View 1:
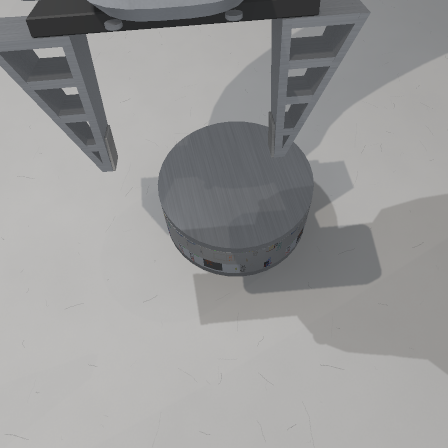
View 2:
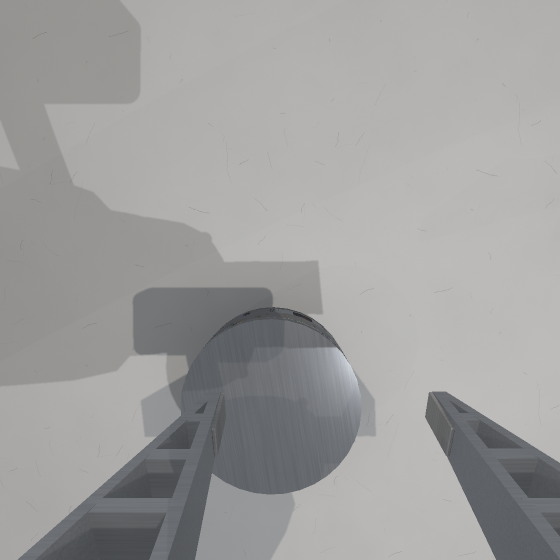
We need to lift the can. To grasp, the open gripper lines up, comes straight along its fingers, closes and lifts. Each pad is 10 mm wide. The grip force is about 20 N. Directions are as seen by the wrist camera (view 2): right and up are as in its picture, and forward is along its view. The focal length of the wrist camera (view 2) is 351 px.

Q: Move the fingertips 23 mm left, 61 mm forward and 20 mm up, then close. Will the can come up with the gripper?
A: No.
